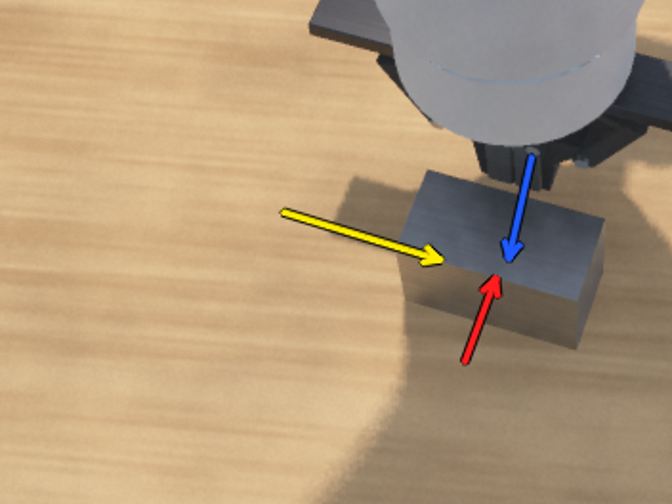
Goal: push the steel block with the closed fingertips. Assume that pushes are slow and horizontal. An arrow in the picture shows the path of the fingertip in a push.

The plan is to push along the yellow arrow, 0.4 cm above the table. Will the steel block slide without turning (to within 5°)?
Yes

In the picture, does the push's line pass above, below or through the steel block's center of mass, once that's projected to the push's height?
Through it

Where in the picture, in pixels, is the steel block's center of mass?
(502, 260)

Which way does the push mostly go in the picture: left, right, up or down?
right

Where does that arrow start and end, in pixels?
From (283, 212) to (439, 259)
